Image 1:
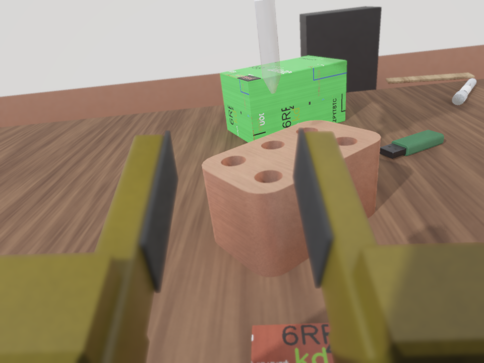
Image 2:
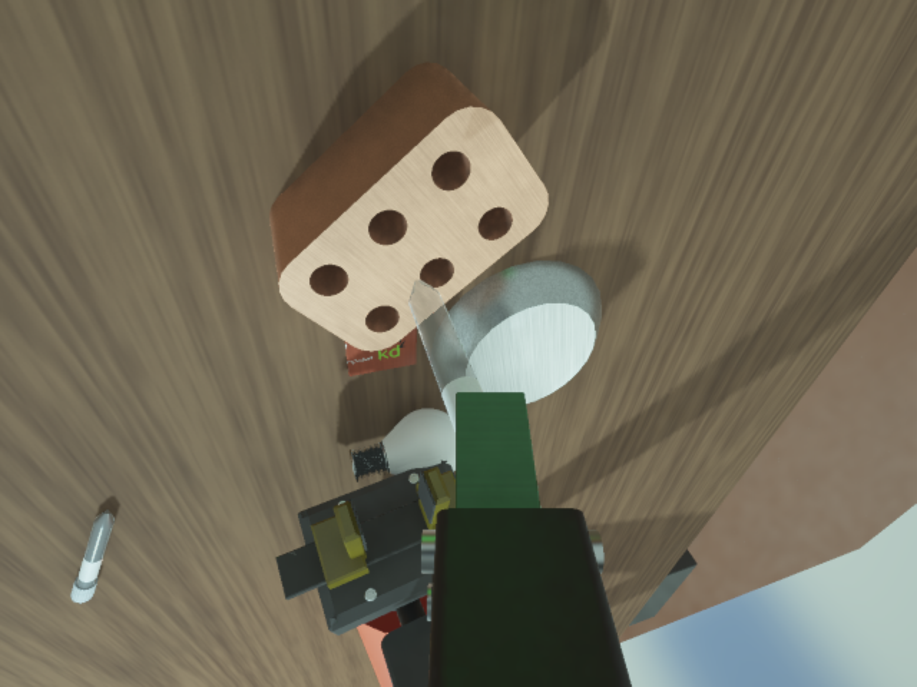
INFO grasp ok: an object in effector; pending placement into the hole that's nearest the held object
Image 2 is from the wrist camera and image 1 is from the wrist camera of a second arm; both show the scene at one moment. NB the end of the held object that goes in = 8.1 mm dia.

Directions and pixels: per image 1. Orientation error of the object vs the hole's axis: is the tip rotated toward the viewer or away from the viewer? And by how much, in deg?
Away, 1°

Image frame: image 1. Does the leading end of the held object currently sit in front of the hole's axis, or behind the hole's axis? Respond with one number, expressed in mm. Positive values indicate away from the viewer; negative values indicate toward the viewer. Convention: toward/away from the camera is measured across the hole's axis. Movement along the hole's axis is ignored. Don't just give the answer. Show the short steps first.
Image 1: tip at (273, 92), hole at (272, 144)
Image 2: tip at (417, 282), hole at (388, 227)
Let g be the gap along the axis, d the offset away from image 1's camera, and s the offset to the right in image 1
s ≈ 1.9 mm
In image 1 it looks 23.2 mm out along the axis: 0.93 g + 0.37 d = 23.2
In image 2 it looks 15.4 mm out along the axis: 0.53 g - 0.79 d + 0.29 s = 15.4
Solving: g = 25.6 mm, d = -1.6 mm
Final answer: -1.6

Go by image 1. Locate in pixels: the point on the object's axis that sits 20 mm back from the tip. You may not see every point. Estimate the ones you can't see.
(268, 45)

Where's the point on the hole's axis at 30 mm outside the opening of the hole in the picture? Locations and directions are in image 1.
(268, 82)

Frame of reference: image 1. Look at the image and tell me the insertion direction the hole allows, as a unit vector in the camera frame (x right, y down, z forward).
[0.11, 0.88, 0.45]

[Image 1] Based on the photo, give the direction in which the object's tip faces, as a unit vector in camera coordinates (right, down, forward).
[0.14, 0.87, 0.47]

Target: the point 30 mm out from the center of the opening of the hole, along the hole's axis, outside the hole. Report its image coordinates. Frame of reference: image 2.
(415, 288)

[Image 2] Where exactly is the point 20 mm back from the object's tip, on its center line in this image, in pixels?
(438, 334)

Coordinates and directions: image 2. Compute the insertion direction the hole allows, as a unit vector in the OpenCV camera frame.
[-0.32, -0.66, 0.68]

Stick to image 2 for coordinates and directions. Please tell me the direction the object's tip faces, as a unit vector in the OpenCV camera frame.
[-0.29, -0.68, 0.67]

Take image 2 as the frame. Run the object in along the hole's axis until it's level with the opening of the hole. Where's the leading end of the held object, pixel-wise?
(394, 232)

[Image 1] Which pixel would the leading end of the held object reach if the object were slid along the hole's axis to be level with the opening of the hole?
(276, 145)

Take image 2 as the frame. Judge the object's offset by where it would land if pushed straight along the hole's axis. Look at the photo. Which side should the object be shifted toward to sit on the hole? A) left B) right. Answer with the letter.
A
